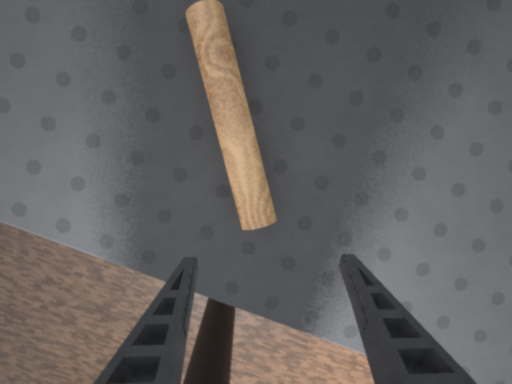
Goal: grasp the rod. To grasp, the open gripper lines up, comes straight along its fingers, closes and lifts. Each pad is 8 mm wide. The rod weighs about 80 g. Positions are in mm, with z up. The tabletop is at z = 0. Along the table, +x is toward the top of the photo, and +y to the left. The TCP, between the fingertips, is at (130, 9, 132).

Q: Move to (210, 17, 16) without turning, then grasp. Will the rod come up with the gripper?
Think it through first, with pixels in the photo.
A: Open fingertips: (210, 124) and (289, 123)
Their height above the table: 16 mm
Way in: clear.
The fingers overlap it by 19 mm from their tips.
Width at the pads: 32 mm
Once gripped, the pads press on it about 20° from head-on.
Weight: about 80 g
Center of mass: (232, 121)
The pads can hold that.
Answer: Yes.

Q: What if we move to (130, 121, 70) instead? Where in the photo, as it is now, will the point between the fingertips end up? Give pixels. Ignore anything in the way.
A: (93, 233)

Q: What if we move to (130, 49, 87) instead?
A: (198, 238)

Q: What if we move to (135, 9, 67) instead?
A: (262, 223)

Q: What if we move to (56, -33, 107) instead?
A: (338, 373)
